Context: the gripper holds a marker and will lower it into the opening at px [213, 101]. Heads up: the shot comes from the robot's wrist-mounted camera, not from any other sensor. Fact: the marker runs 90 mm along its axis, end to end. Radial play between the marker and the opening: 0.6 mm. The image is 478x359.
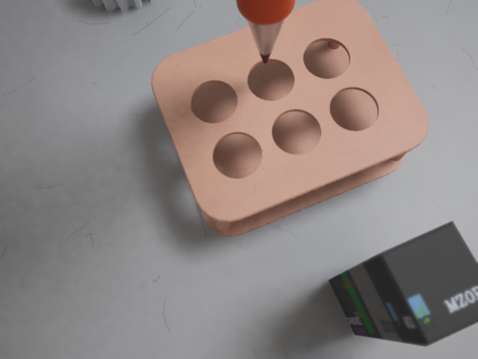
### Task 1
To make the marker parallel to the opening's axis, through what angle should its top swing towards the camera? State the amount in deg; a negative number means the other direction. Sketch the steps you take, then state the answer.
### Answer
Lower end at (265,61)
20 mm back along its center line: (265,22)
If it were straight, that would be at (267,19)
The difference has a component of 2.6 px closer to the camera
At about 3.19 px/mm, that's 2.6 / 3.19 = 0.8 mm
Its top leans asin(0.8 / 20) = 2° that way, so its lower end points farther from the camera
Answer: -2

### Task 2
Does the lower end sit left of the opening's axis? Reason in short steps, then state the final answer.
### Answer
Lower end at (265,61), opening at (213,101)
Gap along the axis ≈ 10.7 mm
Pushed straight in, it lands at (264,79)
Its miss has a component of 51.8 px right
Scale that way ≈ 3.02 px/mm
Offset = 51.8 / 3.02 = 17.2 mm
Answer: No

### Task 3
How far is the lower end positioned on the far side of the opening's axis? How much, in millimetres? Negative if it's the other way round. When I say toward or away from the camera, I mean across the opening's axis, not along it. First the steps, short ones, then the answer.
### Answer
Lower end at (265,61), opening at (213,101)
Gap along the axis ≈ 10.7 mm
Pushed straight in, it lands at (264,79)
Its miss has a component of 18.6 px farther from the camera
Scale that way ≈ 2.7 px/mm
Offset = 18.6 / 2.7 = 6.9 mm
Answer: 6.9

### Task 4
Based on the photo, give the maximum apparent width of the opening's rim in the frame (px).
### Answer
48 px

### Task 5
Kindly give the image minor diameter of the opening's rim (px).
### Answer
43 px

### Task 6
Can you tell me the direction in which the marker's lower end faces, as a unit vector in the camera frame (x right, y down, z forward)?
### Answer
[0.06, 0.25, 0.97]

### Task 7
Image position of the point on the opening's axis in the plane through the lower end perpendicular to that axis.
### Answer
(210,84)
